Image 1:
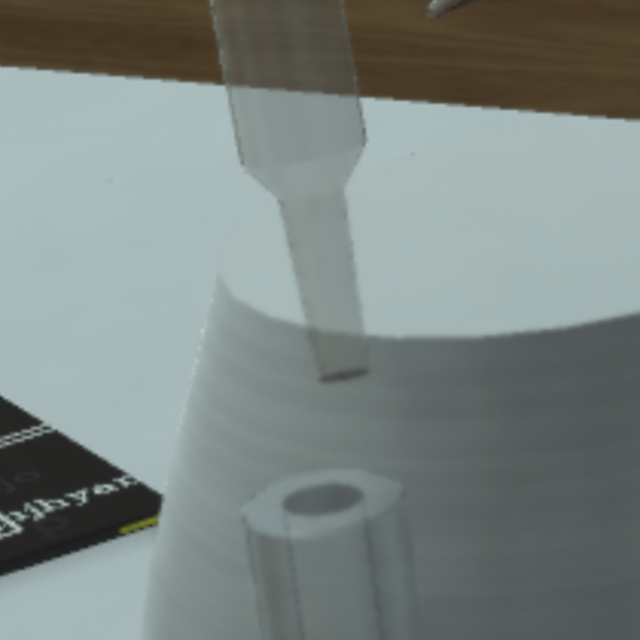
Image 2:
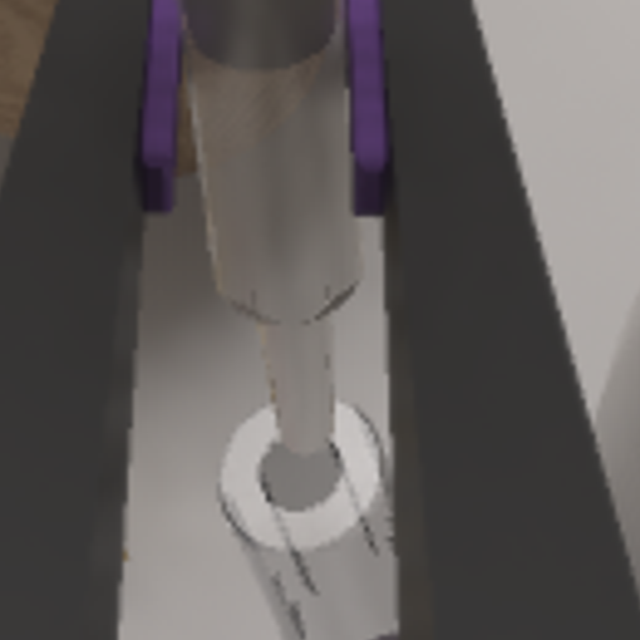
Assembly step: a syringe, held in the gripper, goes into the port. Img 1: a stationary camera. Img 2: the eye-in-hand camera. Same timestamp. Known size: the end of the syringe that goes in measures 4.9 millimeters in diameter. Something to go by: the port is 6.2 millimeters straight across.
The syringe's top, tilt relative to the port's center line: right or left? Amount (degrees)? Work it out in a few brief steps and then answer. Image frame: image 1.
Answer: Tip at [344, 375]
20 mm back along its center line: [296, 115]
If it were straight, that would be at [309, 123]
The difference has a component of 11.5 px left
At about 13.62 px/mm, that's 11.5 / 13.62 = 0.8 mm
Its top leans asin(0.8 / 20) = 2° that way, so its tip points right
So: left, 2°

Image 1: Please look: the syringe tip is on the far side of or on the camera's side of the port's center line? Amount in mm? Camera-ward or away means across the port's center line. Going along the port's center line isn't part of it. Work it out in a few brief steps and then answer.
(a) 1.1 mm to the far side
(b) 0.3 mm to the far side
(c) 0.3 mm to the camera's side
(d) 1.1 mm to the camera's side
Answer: Image 1: tip at [344, 375], port at [322, 499]
Image 2: tip at [306, 429], port at [300, 470]
Let g be the gap along the axis, d the offset away from image 1's camera, and s the offset to the right in image 1
s ≈ 2.9 mm
In image 1 it looks 9.0 mm out along the axis: 0.92 g + 0.38 d = 9.0
In image 2 it looks 1.4 mm across the axis (right is positive): 0.99 d + 0.11 s = 1.4
Solving: g = 9.3 mm, d = 1.1 mm
So: a

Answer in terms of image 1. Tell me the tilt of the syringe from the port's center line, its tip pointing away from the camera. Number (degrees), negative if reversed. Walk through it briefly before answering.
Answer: If it were straight, the syringe would be seen about 69° from end-on
It's seen about 80° from end-on
Its top leans 80 - 69 = 11° away from the camera, so its tip points towards the camera
So: -11
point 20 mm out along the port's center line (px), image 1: [287, 252]
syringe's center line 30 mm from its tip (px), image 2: [273, 117]
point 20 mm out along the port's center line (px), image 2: [237, 321]
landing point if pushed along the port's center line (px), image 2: [332, 494]
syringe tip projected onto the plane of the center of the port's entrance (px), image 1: [359, 489]

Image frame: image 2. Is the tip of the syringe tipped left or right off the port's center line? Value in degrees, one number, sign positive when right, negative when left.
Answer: -10

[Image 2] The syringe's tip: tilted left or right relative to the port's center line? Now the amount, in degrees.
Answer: left, 10°
